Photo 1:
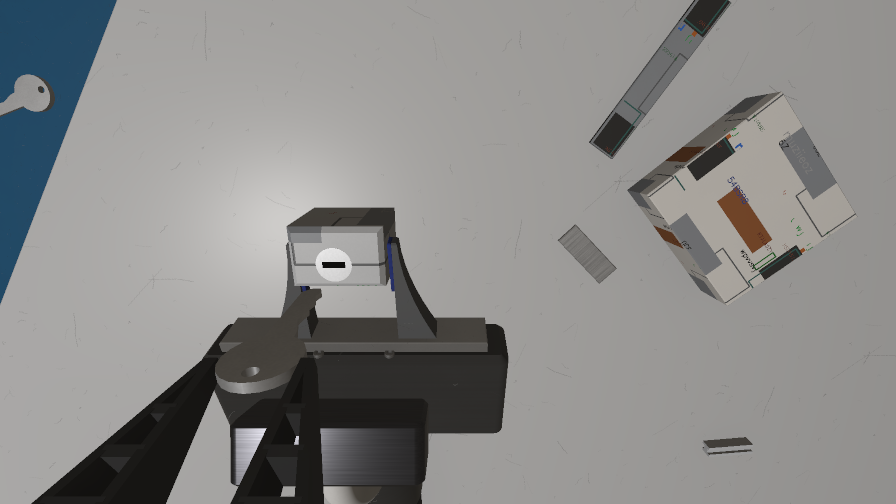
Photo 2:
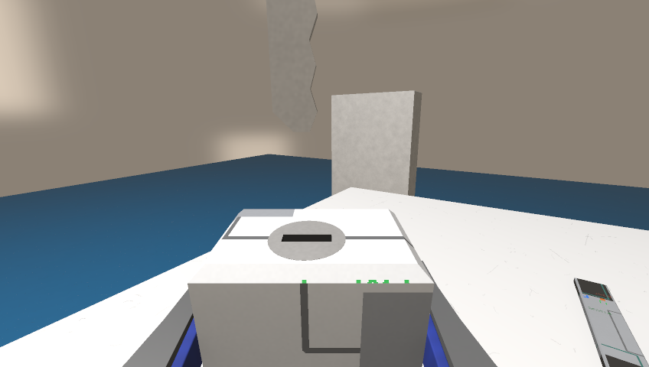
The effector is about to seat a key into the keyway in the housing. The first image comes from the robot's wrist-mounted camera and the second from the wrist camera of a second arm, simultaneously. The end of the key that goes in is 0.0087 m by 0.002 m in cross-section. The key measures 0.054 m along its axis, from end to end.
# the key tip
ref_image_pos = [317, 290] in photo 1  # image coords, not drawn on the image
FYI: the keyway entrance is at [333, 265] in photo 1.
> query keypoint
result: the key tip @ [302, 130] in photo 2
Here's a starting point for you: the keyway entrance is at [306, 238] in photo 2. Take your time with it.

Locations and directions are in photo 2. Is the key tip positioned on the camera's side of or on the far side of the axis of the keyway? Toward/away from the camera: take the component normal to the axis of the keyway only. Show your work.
Photo 2: tip at [302, 130], keyway at [306, 238]
Photo 1: tip at [317, 290], keyway at [333, 265]
Let g be the gap along the axis, d the offset away from photo 2's camera, and s the offset to the right in photo 2
s ≈ -0.4 mm
In photo 2 it looks 16.8 mm out along the axis: 0.87 g + 0.49 d = 16.8
In photo 1 it looks 10.7 mm out along the axis: 0.45 g - 0.64 d - 0.63 s = 10.7
Solving: g = 20.4 mm, d = -2.0 mm
Answer: Camera's side

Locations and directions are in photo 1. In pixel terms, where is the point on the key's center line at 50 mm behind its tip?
[250, 378]

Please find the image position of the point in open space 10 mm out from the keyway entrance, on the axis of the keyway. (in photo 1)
[326, 274]

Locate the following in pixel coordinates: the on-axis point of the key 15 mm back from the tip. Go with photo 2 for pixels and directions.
[299, 24]

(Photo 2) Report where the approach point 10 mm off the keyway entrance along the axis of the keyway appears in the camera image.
[305, 188]

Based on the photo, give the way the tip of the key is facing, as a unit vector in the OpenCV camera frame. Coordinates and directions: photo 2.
[0.00, 0.95, 0.31]

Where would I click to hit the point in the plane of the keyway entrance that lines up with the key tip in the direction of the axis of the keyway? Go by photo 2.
[305, 243]

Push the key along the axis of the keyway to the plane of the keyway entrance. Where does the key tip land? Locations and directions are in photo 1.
[333, 269]

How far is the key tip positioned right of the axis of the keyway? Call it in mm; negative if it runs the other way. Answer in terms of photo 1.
-0.2
